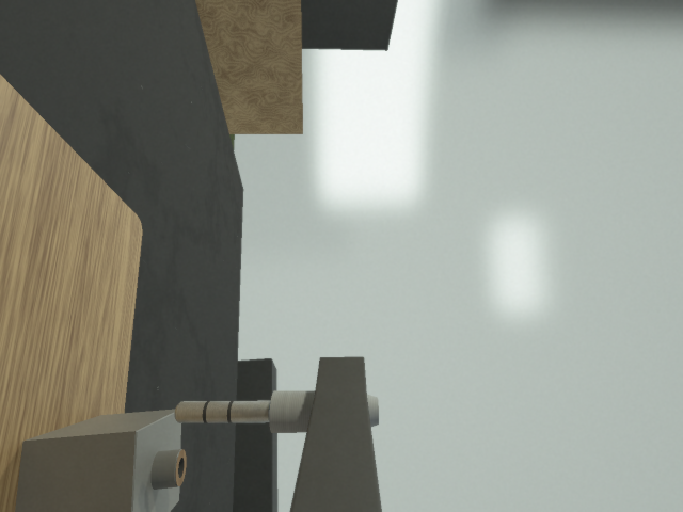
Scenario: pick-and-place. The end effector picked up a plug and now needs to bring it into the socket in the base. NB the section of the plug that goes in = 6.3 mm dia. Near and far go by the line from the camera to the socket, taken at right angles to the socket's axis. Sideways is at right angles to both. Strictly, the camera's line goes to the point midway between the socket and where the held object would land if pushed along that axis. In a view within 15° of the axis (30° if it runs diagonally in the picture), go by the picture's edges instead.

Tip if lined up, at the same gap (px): (197, 465)
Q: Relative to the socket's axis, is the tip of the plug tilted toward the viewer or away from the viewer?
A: Away
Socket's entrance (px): (181, 467)
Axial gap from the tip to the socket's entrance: 6 mm
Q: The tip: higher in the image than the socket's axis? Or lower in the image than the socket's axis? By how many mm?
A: Higher, 17 mm
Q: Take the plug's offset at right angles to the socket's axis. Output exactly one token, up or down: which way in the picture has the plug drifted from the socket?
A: up
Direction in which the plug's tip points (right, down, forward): [-1.00, 0.01, 0.01]
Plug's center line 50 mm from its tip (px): (337, 411)
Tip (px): (177, 412)
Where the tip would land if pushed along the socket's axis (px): (158, 413)
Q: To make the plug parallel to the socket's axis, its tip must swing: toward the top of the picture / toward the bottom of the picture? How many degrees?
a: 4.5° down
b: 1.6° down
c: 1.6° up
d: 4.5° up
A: a
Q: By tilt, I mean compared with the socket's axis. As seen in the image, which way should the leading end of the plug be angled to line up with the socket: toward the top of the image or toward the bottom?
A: bottom
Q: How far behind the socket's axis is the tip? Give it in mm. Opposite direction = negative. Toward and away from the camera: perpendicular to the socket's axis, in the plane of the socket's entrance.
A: -28
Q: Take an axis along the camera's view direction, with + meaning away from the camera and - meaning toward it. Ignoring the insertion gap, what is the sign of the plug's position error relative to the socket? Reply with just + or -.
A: -
